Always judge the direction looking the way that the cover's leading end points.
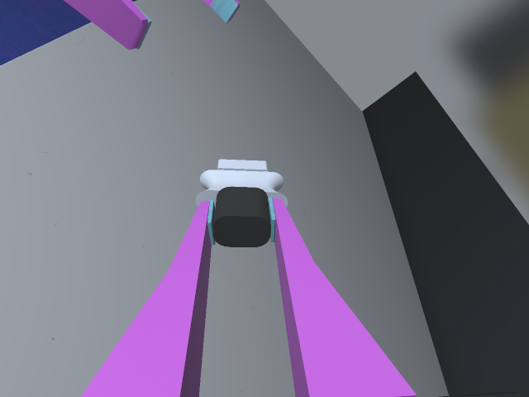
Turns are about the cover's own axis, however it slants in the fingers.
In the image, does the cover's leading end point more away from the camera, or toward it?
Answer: Away
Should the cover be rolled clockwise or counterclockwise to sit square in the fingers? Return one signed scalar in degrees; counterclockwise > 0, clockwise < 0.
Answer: 4
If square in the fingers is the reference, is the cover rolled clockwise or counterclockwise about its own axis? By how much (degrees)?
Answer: Clockwise, 4 deg
